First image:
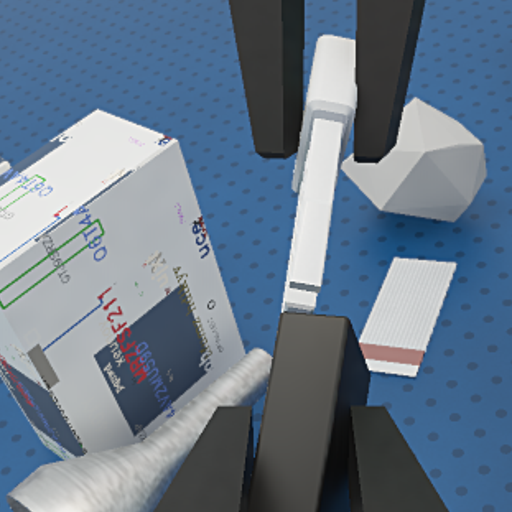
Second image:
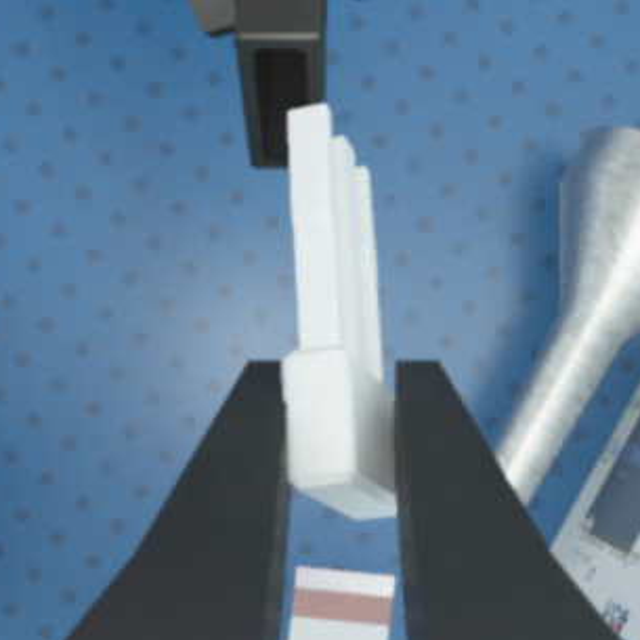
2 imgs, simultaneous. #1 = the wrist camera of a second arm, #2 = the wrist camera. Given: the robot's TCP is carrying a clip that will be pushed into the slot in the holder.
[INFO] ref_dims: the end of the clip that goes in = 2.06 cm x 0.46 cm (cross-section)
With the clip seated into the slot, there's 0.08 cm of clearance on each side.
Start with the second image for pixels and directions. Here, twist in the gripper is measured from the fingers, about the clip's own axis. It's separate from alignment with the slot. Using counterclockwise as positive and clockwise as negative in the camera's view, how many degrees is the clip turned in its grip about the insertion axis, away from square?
+17°
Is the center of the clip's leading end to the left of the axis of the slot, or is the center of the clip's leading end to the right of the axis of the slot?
right
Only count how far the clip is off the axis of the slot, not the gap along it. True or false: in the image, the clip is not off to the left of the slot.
True
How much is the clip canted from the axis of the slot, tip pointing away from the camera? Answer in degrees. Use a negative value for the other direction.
-7
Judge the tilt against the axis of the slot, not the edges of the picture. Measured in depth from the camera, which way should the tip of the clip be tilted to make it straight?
Away from the camera
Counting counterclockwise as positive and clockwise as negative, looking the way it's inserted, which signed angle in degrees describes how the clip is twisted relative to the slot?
17°
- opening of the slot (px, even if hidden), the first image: [329, 344]
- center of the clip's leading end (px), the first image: [298, 313]
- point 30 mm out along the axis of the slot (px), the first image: [358, 166]
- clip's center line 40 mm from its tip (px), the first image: [328, 105]
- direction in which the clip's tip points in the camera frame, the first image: [-0.13, 0.93, -0.35]
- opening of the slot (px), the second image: [283, 109]
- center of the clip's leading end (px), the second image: [330, 144]
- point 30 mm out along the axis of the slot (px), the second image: [277, 328]
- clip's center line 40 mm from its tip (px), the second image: [350, 467]
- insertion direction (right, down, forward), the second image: [0.00, -0.92, 0.39]
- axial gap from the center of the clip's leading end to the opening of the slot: 4.8 mm
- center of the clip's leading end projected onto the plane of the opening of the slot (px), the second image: [330, 111]
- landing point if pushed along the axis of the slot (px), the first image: [293, 342]
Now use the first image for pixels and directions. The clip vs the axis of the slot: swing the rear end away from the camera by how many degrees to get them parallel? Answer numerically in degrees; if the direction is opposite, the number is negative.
-8
